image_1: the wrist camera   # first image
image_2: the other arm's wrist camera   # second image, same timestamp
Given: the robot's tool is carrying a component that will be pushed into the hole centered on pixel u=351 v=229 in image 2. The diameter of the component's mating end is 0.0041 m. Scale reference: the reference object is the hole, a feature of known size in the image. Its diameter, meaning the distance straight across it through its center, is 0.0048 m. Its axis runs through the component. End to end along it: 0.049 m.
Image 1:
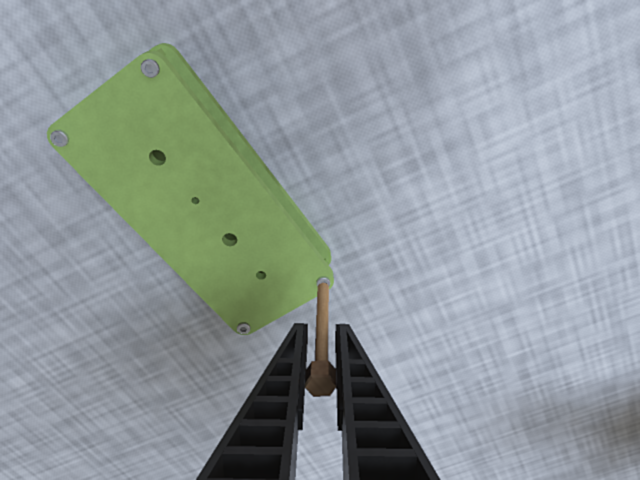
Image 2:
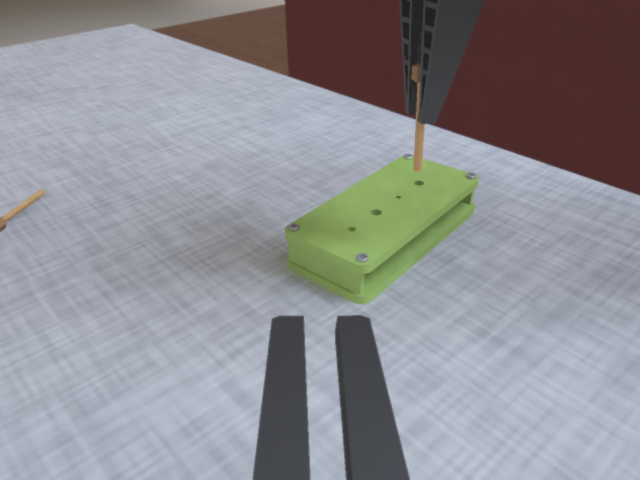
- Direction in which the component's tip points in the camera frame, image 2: [0.03, 0.87, 0.50]
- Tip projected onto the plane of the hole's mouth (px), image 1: (318, 229)
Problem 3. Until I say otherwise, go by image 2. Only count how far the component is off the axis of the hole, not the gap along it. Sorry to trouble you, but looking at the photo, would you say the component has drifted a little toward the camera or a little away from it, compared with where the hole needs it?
toward
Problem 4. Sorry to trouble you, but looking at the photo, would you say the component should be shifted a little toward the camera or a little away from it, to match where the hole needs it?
away
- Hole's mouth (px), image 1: (261, 275)
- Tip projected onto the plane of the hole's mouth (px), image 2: (411, 247)
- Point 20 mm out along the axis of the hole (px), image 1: (258, 301)
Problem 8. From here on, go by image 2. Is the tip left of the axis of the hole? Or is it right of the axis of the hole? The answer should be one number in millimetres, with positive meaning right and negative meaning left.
+31.9
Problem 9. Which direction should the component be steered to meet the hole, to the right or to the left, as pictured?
It should be steered to the left.
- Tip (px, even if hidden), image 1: (323, 286)
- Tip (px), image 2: (417, 170)
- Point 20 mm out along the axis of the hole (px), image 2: (352, 197)
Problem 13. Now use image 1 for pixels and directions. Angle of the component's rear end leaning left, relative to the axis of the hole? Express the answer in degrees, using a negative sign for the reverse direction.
+3
